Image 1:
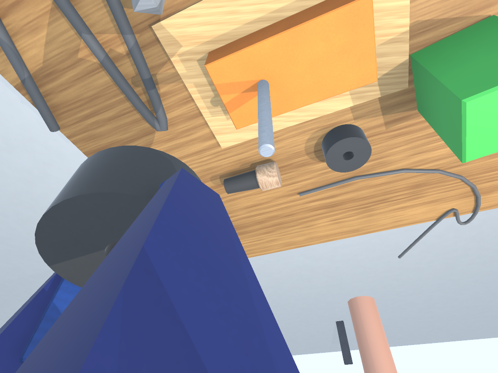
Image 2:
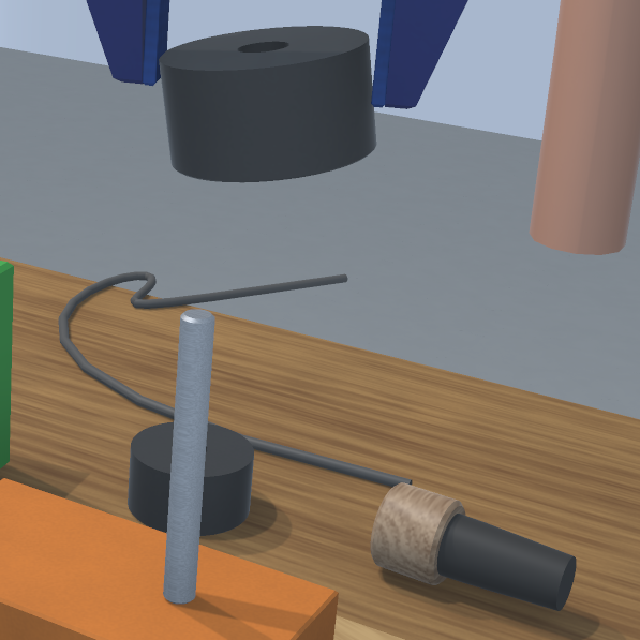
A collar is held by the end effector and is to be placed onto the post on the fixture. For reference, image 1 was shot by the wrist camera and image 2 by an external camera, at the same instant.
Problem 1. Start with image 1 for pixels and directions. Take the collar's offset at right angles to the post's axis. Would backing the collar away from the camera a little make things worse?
No

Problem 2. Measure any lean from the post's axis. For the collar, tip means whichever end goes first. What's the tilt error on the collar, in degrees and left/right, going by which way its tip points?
5° left

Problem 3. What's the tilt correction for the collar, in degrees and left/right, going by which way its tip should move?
5° right

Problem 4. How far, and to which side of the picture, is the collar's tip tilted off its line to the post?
5° to the left

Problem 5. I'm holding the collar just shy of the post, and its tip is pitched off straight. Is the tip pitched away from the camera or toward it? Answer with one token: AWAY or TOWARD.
AWAY

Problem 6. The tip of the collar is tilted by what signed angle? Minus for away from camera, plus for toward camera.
-9°

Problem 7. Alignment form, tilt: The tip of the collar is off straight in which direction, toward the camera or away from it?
The tip is off straight by 9° away from the camera.

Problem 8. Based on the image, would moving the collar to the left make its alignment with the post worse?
Yes

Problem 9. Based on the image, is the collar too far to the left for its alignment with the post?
Yes

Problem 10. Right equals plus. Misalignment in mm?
-35 mm
